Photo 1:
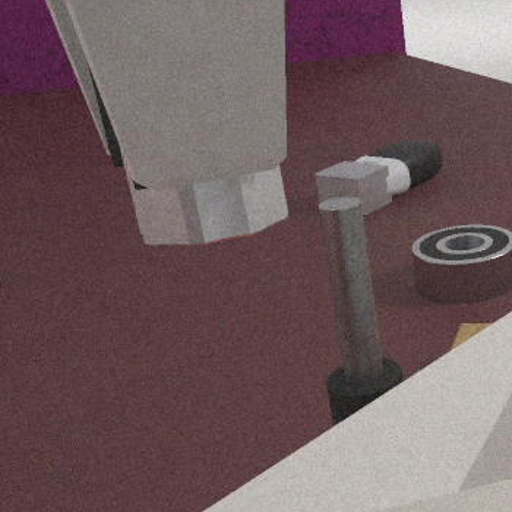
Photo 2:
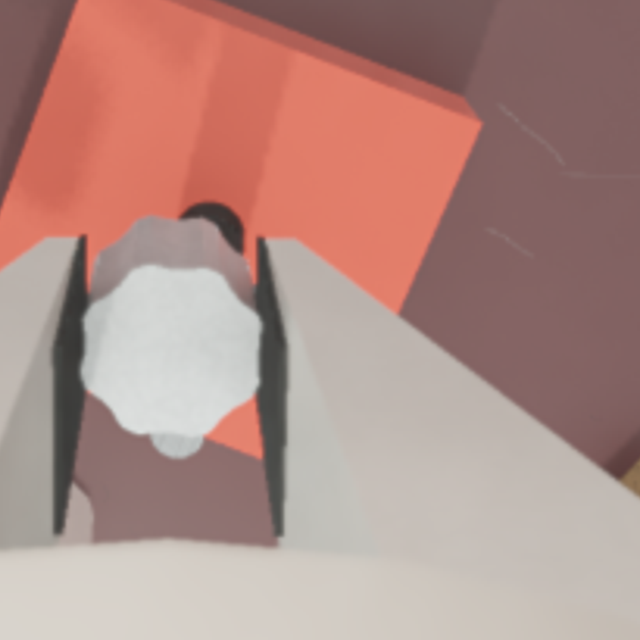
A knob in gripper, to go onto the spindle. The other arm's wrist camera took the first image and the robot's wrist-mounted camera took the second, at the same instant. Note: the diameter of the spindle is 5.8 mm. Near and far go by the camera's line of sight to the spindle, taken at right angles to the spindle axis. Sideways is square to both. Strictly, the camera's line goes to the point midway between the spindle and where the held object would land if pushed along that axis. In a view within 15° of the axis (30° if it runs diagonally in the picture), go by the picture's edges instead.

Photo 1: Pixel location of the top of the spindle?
(339, 203)
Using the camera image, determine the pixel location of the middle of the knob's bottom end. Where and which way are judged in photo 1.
(217, 226)
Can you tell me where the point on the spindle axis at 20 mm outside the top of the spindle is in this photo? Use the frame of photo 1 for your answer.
(320, 64)
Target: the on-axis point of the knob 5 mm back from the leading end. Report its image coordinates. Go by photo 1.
(209, 189)
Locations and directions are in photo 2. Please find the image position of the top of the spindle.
(177, 432)
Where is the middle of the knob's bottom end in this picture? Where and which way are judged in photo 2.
(170, 291)
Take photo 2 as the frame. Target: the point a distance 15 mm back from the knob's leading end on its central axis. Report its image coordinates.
(171, 344)
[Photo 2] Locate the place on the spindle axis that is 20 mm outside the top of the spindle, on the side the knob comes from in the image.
(161, 525)
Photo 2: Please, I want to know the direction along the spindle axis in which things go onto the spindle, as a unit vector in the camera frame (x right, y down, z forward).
[0.07, -0.20, 0.98]
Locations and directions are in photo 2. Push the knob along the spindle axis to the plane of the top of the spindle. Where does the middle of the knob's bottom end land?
(171, 289)
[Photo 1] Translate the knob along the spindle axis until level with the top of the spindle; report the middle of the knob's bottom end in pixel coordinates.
(218, 231)
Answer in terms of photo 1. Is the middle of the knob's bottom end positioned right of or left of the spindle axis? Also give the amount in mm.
Left, 16 mm
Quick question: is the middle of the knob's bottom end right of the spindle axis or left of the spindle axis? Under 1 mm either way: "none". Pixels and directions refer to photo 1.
Left
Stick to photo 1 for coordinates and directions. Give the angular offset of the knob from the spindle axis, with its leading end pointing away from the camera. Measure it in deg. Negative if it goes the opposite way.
-5
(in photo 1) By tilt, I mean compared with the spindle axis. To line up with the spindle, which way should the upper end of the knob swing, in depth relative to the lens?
Toward the lens
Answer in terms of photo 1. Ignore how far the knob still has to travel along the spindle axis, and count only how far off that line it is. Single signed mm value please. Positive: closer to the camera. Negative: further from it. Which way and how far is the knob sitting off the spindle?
5
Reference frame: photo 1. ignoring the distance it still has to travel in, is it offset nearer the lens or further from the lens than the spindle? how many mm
nearer the lens, 5 mm
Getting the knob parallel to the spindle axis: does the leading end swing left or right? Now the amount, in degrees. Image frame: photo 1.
Left, 1°
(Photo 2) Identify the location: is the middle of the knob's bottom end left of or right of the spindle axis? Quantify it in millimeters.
Left, 4 mm
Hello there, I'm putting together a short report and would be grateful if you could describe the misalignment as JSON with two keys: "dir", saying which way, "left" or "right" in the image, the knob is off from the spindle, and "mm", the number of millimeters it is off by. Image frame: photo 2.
{"dir": "left", "mm": 4}
